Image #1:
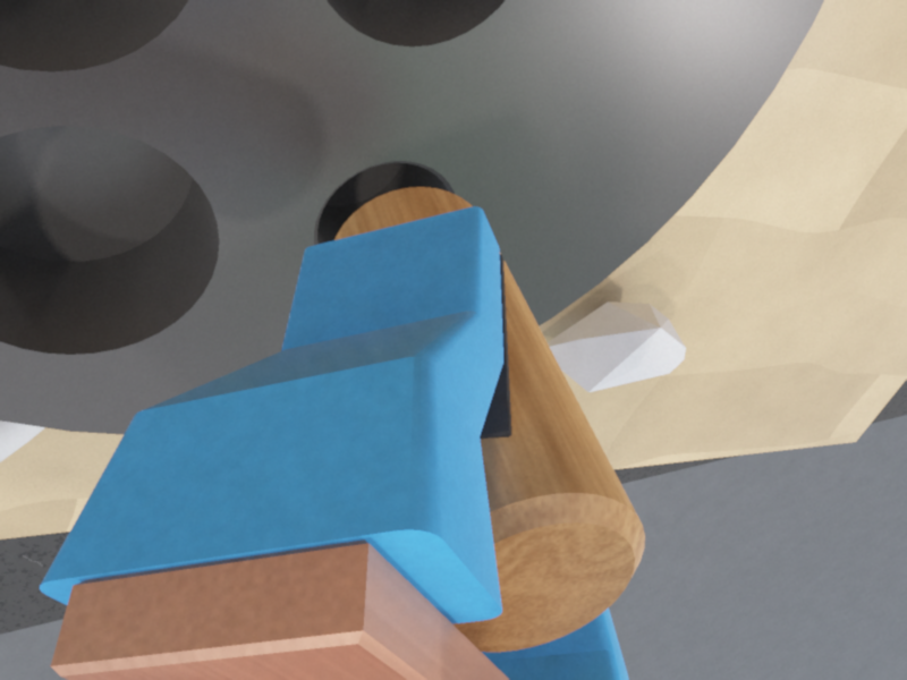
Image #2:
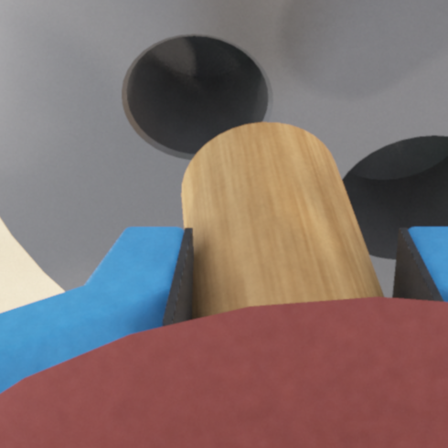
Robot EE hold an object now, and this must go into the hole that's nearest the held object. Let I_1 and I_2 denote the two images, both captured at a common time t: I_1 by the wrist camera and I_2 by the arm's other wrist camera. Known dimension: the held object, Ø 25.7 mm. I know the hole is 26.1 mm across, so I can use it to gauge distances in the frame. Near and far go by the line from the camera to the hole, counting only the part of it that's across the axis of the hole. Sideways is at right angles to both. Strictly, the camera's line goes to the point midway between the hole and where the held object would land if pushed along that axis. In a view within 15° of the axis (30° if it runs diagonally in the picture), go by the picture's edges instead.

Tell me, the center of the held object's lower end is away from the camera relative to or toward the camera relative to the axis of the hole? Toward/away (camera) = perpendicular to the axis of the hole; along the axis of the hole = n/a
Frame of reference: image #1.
toward
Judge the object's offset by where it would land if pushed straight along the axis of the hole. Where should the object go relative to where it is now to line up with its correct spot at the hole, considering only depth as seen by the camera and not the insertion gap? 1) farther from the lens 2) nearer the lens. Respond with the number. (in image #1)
1
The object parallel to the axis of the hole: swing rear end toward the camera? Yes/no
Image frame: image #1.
no
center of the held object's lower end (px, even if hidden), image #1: [408, 252]
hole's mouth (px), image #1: [387, 227]
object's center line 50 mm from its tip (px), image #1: [498, 491]
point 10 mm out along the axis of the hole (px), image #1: [405, 259]
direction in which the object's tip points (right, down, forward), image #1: [-0.25, -0.62, 0.74]
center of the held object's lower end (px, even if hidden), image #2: [258, 182]
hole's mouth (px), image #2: [197, 102]
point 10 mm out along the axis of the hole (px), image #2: [196, 136]
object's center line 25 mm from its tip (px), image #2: [282, 291]
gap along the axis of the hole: 21.1 mm
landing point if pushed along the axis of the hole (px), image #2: [255, 106]
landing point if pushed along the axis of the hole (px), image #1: [369, 183]
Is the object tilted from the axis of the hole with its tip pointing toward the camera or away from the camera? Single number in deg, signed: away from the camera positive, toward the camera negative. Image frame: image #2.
+5
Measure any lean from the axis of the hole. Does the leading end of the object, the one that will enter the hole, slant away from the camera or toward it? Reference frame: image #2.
away
